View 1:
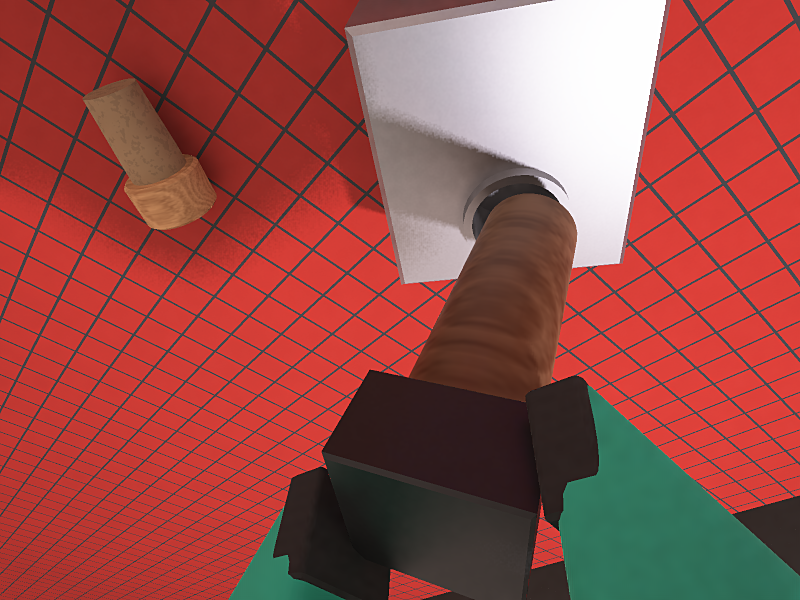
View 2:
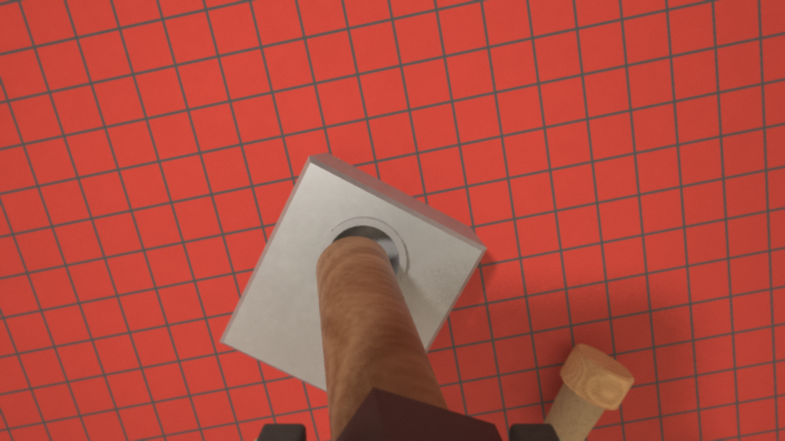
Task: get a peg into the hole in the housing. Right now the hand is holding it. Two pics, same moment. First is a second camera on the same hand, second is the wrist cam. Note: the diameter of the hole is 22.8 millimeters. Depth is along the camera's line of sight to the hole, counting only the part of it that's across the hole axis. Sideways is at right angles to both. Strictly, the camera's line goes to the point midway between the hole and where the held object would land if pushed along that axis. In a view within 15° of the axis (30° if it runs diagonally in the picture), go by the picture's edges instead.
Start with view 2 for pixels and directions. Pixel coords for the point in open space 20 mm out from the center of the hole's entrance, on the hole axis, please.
[357, 281]
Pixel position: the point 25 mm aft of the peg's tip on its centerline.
[365, 320]
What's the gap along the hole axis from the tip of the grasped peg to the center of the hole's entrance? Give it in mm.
7.8 mm
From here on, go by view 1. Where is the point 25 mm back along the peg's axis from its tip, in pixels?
[509, 295]
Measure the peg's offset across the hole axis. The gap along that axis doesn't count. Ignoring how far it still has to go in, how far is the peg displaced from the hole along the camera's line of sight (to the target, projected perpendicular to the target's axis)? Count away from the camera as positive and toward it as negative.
-1.0 mm
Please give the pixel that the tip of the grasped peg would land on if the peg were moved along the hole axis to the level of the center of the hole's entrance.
[524, 217]
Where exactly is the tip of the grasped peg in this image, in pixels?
[529, 235]
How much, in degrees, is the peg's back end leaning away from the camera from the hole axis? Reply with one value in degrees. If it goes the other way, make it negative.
-10.2
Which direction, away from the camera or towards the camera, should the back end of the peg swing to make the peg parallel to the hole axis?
Away
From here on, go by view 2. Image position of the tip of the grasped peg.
[353, 269]
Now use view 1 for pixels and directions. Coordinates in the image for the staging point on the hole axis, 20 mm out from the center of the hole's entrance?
[528, 272]
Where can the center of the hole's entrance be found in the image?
[516, 223]
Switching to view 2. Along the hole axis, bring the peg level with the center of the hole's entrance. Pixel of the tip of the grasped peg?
[355, 261]
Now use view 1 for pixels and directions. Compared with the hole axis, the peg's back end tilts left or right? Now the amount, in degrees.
15.6° left
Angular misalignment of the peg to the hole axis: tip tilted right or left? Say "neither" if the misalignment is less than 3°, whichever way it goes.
Right
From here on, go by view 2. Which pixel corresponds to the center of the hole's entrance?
[363, 260]
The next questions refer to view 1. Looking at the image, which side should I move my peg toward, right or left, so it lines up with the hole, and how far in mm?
Left, 2.2 mm
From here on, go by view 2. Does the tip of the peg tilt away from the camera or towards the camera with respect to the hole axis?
Towards
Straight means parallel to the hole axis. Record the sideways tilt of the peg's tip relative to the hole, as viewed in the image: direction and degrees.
Left, 15.6°
